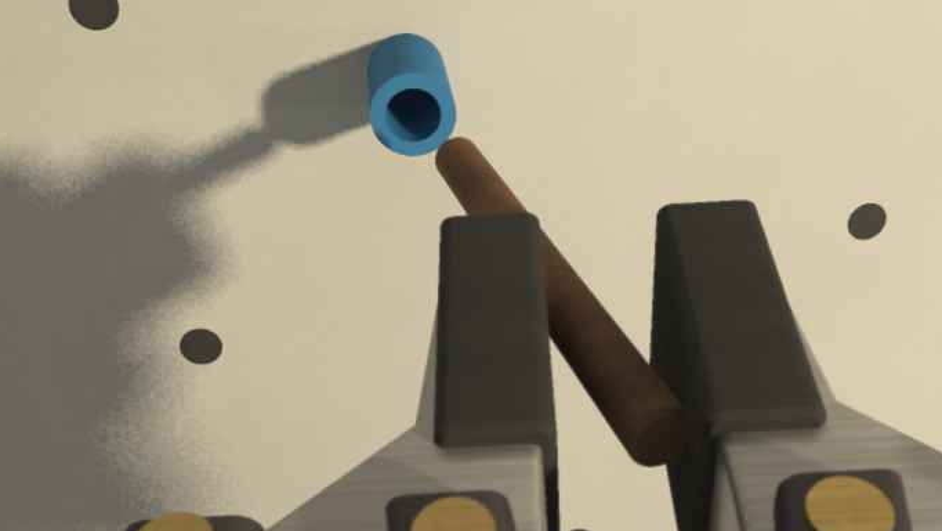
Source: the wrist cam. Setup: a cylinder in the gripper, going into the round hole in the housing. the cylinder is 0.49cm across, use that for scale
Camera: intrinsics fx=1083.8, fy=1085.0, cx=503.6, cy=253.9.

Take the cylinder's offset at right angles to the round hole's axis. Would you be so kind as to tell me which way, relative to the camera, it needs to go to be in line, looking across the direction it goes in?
Toward the camera
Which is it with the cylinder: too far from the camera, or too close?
Too far from the camera, 1.5 mm.
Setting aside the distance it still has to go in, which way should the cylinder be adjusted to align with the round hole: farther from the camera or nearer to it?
Nearer
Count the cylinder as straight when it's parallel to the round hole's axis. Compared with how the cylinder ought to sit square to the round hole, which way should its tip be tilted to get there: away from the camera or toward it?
Away from the camera
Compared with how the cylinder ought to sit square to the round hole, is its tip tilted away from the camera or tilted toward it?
Toward it
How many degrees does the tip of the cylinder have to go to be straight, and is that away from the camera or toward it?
3°, away from the camera
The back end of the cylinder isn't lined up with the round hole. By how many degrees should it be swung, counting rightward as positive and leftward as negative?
-10°
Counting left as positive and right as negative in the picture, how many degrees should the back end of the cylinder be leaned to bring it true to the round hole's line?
10°
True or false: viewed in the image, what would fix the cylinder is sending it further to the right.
False
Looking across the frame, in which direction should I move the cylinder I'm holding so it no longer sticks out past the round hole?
To the left.
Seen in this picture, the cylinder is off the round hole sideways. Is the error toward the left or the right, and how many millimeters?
Toward the right, 3.8 mm
